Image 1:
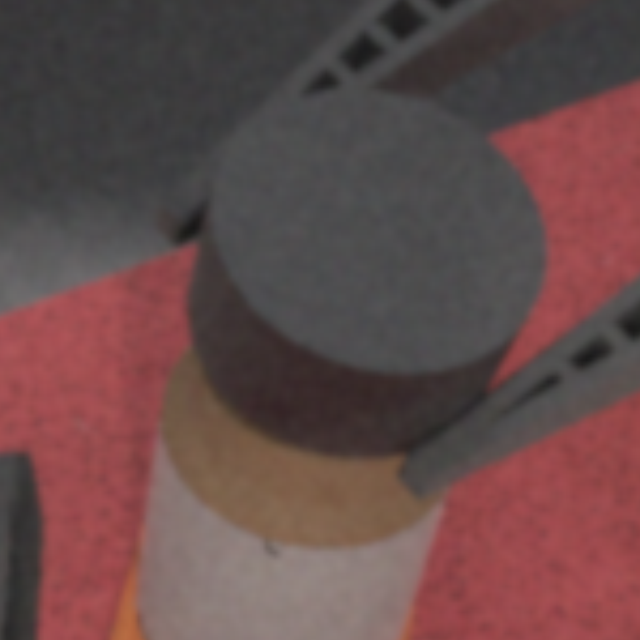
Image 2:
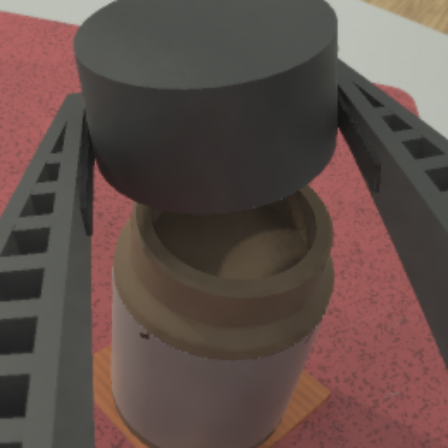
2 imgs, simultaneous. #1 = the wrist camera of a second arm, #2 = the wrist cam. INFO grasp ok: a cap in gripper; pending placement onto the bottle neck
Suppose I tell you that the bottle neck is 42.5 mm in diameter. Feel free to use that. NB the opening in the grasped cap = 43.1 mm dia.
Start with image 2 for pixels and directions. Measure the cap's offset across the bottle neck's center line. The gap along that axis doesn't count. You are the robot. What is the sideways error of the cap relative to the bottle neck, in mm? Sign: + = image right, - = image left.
-6.4 mm

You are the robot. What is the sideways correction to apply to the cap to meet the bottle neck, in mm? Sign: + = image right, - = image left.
+6.4 mm

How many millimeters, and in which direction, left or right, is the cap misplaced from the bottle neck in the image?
6.4 mm, left

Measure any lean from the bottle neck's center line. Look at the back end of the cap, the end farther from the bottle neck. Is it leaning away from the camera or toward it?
Away

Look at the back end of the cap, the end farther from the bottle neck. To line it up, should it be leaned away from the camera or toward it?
Toward it

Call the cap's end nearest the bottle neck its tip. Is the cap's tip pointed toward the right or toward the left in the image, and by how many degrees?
Toward the right, 11.3°

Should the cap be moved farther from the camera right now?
No

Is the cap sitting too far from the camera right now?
Yes

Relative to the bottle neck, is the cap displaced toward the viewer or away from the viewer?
Away from the viewer
